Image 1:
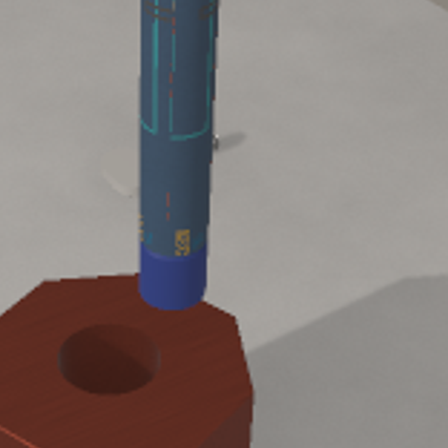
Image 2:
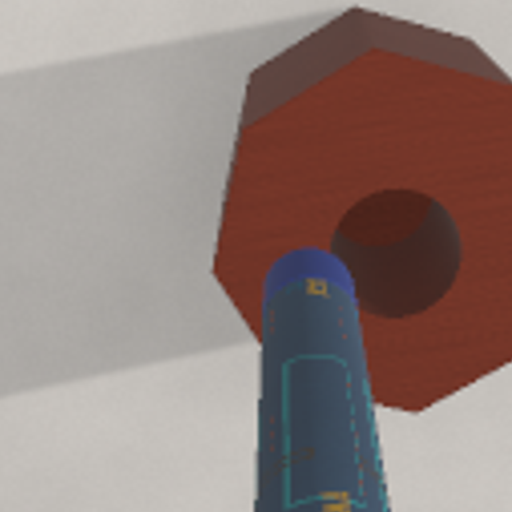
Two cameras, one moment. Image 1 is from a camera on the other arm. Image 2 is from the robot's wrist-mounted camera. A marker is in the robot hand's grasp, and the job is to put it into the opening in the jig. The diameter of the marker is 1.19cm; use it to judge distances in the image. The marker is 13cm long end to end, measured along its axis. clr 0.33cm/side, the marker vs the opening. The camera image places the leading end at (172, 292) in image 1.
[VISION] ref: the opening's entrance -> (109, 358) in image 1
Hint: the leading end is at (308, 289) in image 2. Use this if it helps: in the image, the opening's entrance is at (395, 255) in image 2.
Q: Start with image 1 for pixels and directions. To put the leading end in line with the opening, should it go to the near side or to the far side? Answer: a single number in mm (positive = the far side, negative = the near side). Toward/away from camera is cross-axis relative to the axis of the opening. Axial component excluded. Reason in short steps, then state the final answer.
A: Image 1: leading end at (172, 292), opening at (109, 358)
Image 2: leading end at (308, 289), opening at (395, 255)
Let g be the gap along the axis, d the offset away from image 1's camera, and s the offset to the right in image 1
s ≈ 11.1 mm
In image 1 it looks 11.6 mm out along the axis: 0.72 g + 0.69 d - 0.02 s = 11.6
In image 2 it looks -12.3 mm across the axis (right is positive): -0.63 d - 0.78 s = -12.3
Solving: g = 10.9 mm, d = 5.8 mm
Final answer: -5.8
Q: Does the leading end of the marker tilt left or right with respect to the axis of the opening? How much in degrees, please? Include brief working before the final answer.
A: Leading end at (172, 292)
50 mm back along its center line: (178, 46)
If it were straight, that would be at (177, 46)
The difference has a component of 0.7 px right
At about 6.49 px/mm, that's 0.7 / 6.49 = 0.1 mm
Its tail end leans asin(0.1 / 50) = 0° that way
Final answer: 0°
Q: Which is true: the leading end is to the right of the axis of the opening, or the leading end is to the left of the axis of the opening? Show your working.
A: Leading end at (172, 292), opening at (109, 358)
Gap along the axis ≈ 10.8 mm
Pushed straight in, it lands at (171, 337)
Its miss has a component of 61.9 px right
Scale that way ≈ 5.56 px/mm
Offset = 61.9 / 5.56 = 11.1 mm
Final answer: right
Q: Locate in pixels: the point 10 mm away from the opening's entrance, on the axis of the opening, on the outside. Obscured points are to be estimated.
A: (108, 317)
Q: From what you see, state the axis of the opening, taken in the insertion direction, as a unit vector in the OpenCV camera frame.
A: [-0.02, 0.68, 0.73]
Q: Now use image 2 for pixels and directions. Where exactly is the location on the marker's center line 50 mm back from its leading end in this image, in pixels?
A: (319, 465)
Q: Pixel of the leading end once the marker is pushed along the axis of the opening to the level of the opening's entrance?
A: (306, 264)
